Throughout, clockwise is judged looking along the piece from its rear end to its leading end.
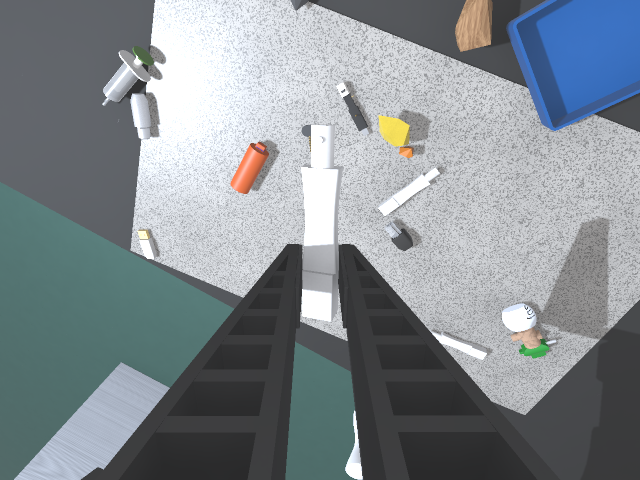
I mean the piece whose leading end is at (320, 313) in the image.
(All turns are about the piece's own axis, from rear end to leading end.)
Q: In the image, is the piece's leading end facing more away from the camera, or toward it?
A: away
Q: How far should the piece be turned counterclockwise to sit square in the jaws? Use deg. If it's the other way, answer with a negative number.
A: 18.4
